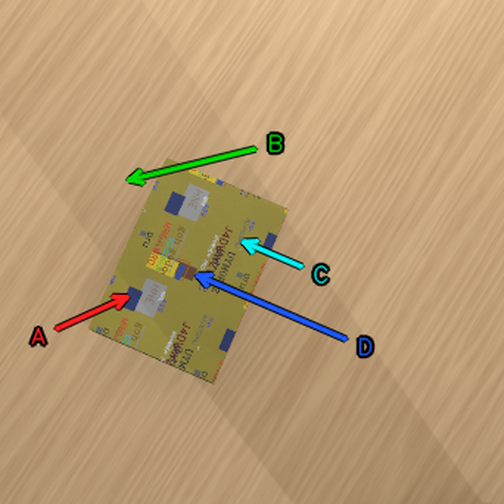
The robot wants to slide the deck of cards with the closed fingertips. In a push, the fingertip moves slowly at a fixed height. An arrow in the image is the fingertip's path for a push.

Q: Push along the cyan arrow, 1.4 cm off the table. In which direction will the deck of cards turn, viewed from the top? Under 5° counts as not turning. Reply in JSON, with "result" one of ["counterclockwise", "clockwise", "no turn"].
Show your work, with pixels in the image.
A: The push goes from (301, 266) to (243, 242).
In the image, it goes mostly left.
The center of mass is at (190, 270).
The push's line passes above the center of mass.
Pushing left, above the center of mass, turns it counterclockwise.
Answer: {"result": "counterclockwise"}
